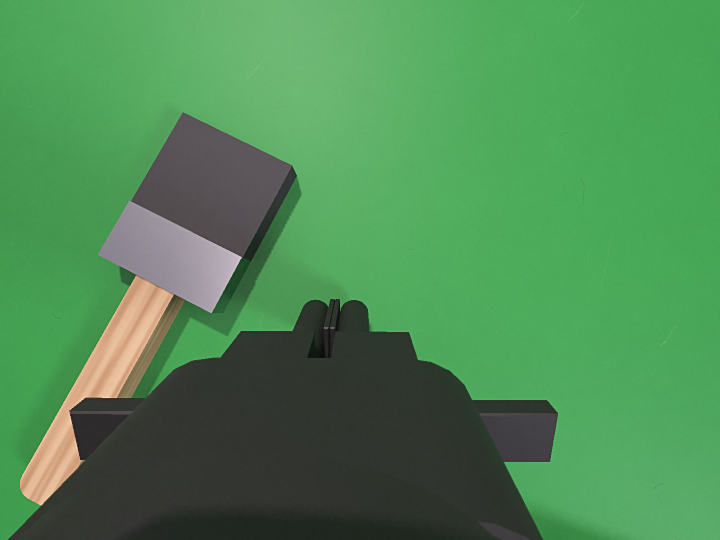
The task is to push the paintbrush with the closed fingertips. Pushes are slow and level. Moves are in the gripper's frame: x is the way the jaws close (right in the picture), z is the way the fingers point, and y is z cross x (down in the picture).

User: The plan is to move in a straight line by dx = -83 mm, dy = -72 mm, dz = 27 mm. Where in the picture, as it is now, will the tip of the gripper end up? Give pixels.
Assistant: [155, 145]

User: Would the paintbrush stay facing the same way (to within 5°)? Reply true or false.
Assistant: false
